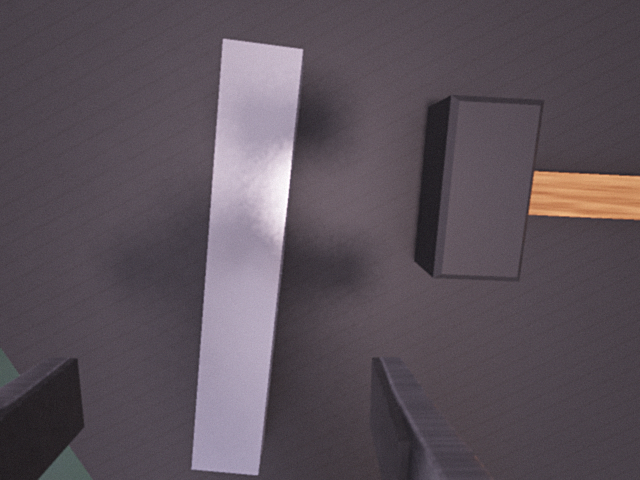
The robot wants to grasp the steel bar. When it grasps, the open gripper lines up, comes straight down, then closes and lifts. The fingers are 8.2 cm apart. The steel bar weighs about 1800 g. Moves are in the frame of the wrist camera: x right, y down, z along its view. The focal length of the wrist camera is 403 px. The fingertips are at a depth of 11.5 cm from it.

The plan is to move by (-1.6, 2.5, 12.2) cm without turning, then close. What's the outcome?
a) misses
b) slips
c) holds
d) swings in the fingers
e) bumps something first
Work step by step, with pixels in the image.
Open fingertips: (177, 355) and (317, 355)
Their height above the table: 0.6 cm
Way in: clear.
The fingers overlap it by 2.1 cm from their tips.
Width at the pads: 3.8 cm
Once gripped, the pads press on it about 5° from head-on.
Weight: about 1800 g
Center of mass: (246, 271), 5.3 cm horizontally from the middle of where it's gripped
That's more twist than the pads can resist.
Answer: d

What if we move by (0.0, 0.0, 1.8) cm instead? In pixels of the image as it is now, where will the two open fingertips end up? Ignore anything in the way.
(114, 372) and (363, 371)

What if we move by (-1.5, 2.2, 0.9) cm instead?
(51, 452) and (319, 451)

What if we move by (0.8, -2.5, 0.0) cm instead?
(111, 305) and (399, 306)

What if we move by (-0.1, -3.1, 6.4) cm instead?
(166, 268) and (350, 269)
